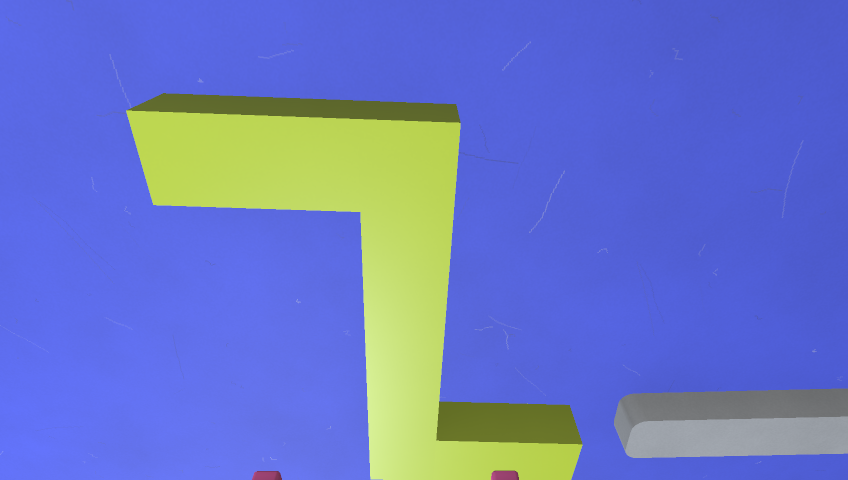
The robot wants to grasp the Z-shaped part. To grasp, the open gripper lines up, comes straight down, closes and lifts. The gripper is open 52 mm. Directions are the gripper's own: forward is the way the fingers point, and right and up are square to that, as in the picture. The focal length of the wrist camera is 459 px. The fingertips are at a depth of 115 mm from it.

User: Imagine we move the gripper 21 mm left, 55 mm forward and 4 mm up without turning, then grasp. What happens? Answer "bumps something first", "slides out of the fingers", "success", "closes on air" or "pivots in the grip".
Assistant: bumps something first

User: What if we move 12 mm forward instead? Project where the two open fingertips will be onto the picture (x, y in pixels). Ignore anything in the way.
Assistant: (294, 437) and (484, 436)

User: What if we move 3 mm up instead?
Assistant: (280, 471) and (491, 471)

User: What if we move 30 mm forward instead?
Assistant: (309, 386) and (478, 386)
